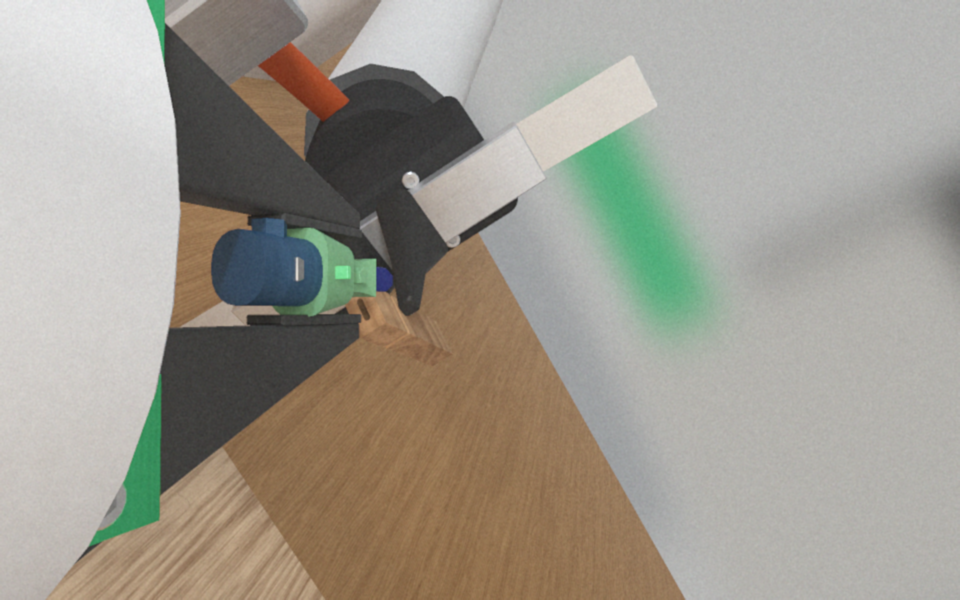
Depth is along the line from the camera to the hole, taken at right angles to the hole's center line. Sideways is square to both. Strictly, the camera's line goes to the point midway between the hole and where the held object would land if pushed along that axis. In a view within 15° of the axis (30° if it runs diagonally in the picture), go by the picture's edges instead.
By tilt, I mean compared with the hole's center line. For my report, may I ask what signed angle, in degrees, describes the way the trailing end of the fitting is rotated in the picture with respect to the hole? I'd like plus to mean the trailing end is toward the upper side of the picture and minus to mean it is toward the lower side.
-14°

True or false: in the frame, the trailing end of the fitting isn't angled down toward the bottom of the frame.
False

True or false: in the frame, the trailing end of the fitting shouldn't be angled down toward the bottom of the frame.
True

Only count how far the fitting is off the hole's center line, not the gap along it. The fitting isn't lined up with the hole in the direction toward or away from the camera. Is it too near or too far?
Too near

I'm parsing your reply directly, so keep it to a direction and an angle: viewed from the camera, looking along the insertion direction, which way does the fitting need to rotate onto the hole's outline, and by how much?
counterclockwise 33°

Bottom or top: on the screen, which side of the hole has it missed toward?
top

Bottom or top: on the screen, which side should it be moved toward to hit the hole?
bottom

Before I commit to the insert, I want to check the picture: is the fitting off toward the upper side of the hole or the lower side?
It's off toward the upper side in the picture.
